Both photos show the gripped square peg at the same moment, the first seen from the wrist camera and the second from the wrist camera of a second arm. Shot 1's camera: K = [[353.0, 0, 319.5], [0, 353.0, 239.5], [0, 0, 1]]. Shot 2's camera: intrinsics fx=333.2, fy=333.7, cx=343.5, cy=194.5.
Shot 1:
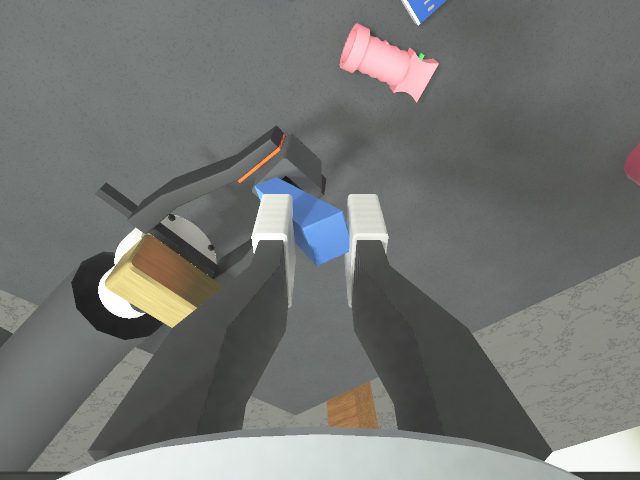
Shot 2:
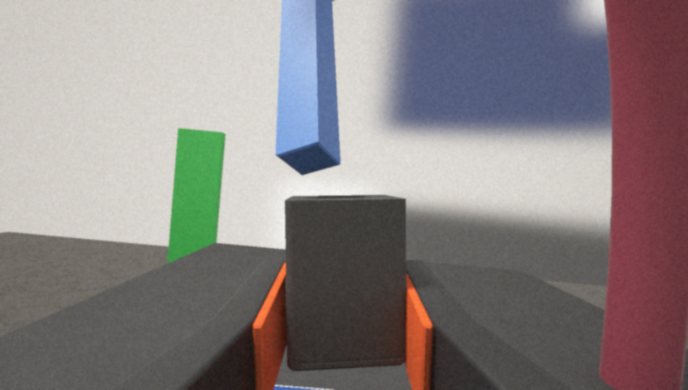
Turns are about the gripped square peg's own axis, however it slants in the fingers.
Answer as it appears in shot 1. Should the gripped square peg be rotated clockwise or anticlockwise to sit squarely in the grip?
Clockwise
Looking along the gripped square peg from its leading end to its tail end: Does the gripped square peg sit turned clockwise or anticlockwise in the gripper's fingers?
Clockwise
